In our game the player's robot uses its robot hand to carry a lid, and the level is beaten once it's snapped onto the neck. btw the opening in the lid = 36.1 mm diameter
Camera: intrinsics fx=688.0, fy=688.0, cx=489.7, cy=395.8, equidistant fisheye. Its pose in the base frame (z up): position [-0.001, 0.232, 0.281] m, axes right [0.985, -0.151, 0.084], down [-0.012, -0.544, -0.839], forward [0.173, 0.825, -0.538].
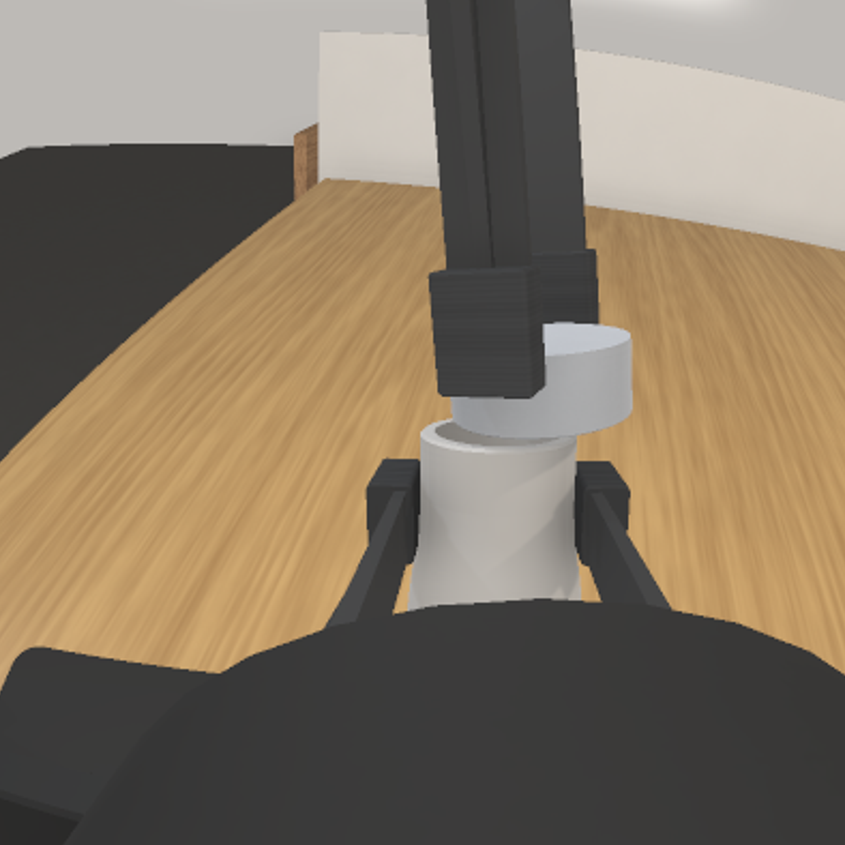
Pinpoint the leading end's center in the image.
(542, 410)

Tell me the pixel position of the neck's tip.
(498, 430)

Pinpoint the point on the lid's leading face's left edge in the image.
(453, 415)

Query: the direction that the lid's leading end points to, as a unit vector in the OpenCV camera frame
[0.07, 0.97, 0.25]

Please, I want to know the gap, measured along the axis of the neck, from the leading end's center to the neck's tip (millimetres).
5.4

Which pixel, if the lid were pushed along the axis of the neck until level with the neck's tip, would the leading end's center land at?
(541, 434)

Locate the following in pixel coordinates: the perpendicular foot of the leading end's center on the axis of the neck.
(499, 407)

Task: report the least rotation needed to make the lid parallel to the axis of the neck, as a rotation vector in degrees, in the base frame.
[-4, 5, -2]

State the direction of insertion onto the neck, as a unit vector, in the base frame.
[0.00, -0.39, -0.92]

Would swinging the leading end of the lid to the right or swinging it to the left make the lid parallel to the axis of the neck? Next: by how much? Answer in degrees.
5° left

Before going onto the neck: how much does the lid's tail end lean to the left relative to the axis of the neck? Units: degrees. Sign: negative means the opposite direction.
+5

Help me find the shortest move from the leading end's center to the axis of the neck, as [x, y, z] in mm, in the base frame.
[-8.7, 4.5, -1.9]

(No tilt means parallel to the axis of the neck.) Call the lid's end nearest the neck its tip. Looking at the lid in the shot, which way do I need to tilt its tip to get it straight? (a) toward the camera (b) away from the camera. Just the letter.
a

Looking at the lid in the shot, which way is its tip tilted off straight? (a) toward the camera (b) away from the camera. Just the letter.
b

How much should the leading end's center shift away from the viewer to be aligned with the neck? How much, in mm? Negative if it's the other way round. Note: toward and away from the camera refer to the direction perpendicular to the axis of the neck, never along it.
+2.9
